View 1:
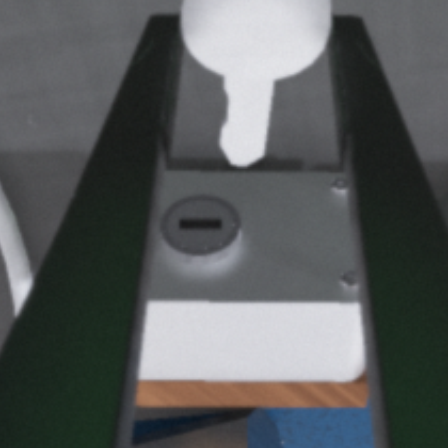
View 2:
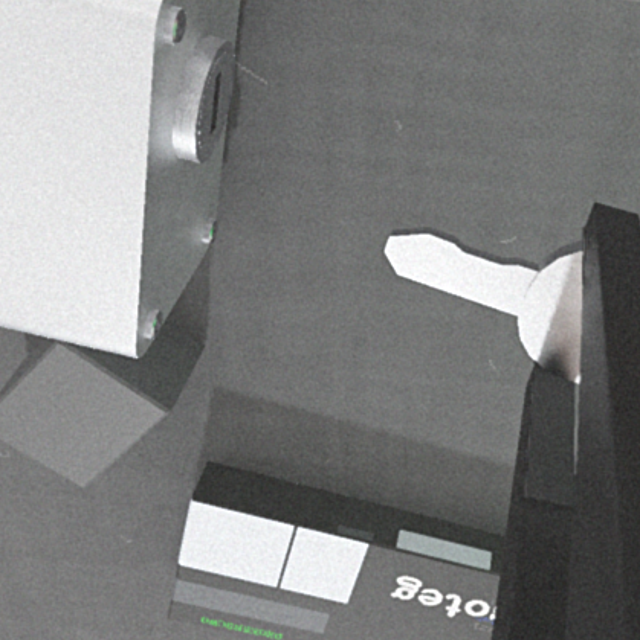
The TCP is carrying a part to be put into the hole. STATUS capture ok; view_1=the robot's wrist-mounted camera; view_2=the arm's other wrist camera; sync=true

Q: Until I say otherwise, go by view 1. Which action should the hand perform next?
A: Swing the part's rear end 5° left, pivoting on its tip. Shift the part 8.5 mm left and 10.7 mm farther from the camera. Then guide it straight in.
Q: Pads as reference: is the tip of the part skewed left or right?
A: Left
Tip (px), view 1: (239, 160)
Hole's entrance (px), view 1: (200, 224)
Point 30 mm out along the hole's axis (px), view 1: (196, 124)
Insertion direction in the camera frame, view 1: [-0.01, 0.81, 0.58]
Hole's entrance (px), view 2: (215, 102)
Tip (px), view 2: (388, 240)
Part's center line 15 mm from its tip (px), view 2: (482, 273)
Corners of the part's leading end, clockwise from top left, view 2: (392, 229), (387, 243), (384, 251), (389, 237)
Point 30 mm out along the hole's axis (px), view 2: (414, 158)
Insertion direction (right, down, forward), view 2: [-0.95, -0.25, -0.17]
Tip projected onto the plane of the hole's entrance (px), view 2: (188, 187)
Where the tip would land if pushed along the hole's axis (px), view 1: (239, 259)
